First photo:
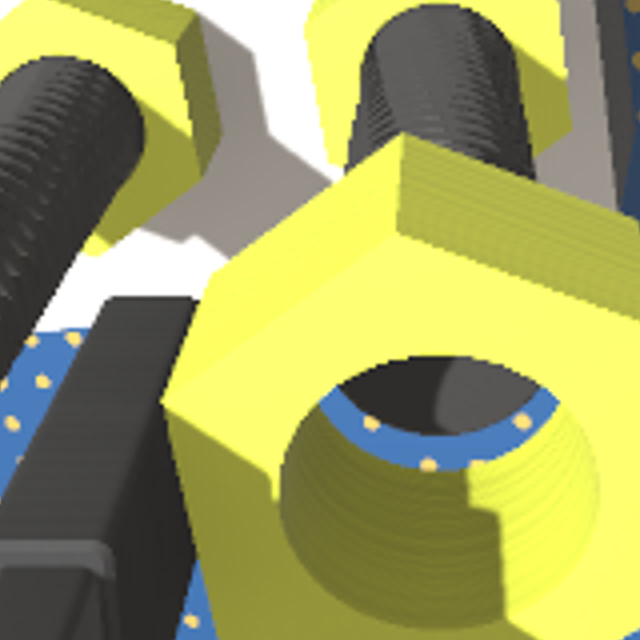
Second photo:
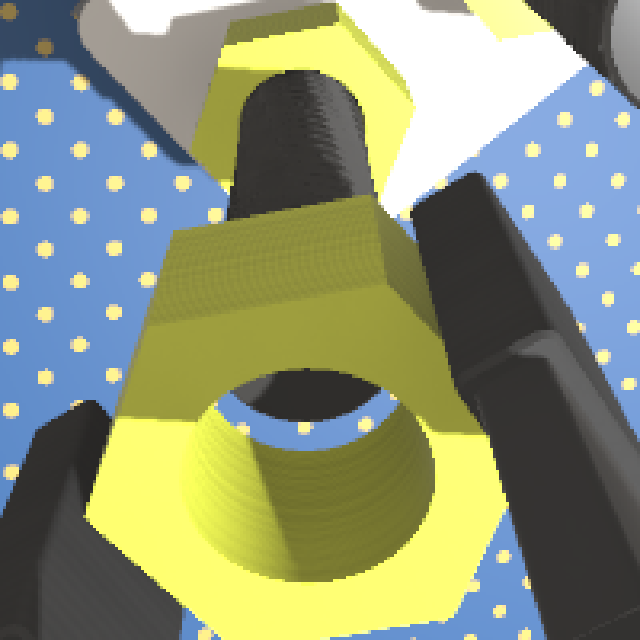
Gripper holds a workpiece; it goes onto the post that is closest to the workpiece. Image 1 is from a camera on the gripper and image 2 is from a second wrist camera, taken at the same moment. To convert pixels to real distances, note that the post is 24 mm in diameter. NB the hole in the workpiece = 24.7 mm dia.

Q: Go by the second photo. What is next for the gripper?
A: It's lined up and straight, so push it straight on.

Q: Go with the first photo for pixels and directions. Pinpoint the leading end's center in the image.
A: (439, 355)

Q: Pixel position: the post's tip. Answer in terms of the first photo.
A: (439, 335)

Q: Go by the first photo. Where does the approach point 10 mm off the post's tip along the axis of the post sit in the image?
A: (439, 395)

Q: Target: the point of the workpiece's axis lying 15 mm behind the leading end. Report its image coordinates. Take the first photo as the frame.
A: (439, 454)

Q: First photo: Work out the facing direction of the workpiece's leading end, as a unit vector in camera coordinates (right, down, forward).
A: [0.00, -0.29, 0.96]

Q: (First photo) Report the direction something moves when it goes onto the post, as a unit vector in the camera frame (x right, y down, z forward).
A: [0.00, -0.29, 0.96]

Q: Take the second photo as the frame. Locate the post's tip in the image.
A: (305, 343)

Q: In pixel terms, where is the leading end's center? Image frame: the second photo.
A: (305, 360)

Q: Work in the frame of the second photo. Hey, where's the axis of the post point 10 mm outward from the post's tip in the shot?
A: (305, 393)

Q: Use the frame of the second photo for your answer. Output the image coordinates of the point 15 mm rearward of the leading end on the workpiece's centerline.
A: (307, 444)

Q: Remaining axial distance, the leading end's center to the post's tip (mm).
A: 4 mm

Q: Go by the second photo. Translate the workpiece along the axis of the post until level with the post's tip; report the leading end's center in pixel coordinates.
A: (305, 344)

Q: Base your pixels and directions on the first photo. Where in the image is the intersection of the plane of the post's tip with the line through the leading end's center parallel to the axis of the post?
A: (439, 334)
